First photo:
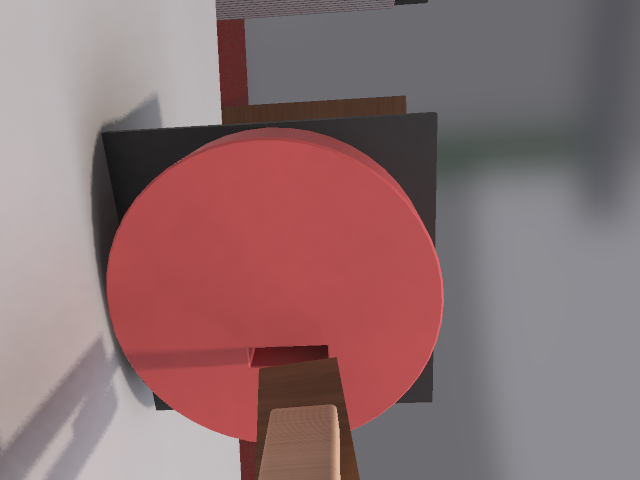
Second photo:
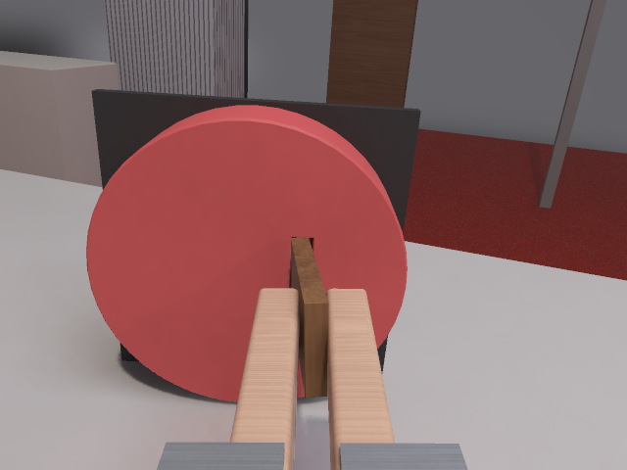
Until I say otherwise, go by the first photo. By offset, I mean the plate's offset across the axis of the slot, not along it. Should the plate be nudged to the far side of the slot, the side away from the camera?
Yes

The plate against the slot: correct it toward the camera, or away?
away

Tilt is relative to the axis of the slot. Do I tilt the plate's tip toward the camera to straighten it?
No.

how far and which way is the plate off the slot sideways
4.6 mm right

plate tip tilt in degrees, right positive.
-7

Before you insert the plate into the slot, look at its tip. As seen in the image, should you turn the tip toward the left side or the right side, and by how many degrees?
The right side, 7 degrees

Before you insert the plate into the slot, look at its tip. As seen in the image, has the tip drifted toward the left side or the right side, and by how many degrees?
The left side, 7 degrees

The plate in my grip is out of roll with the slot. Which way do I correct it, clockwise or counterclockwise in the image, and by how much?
Clockwise, by 3°.

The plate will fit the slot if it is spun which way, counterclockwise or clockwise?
clockwise
